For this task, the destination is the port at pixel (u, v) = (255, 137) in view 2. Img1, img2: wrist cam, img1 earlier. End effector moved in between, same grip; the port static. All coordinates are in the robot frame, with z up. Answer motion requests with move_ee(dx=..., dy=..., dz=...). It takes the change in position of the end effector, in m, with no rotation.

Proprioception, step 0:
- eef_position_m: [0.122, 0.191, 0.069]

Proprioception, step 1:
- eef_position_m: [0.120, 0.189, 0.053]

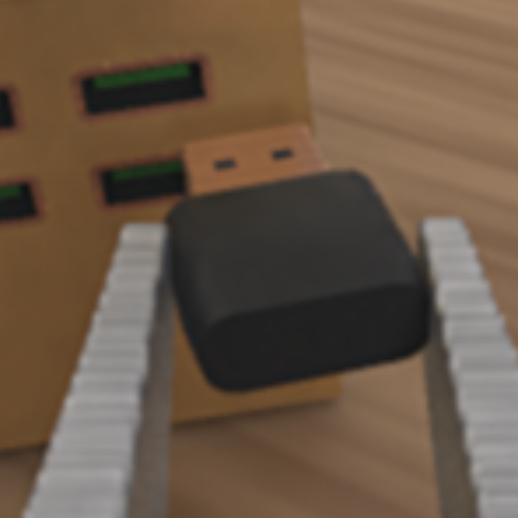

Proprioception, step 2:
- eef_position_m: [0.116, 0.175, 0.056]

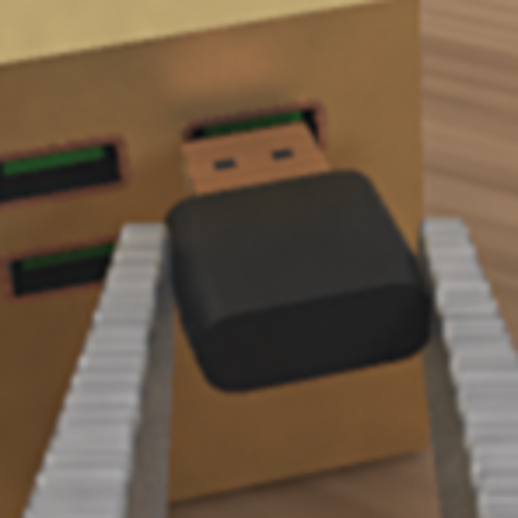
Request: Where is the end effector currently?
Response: [0.116, 0.175, 0.056]
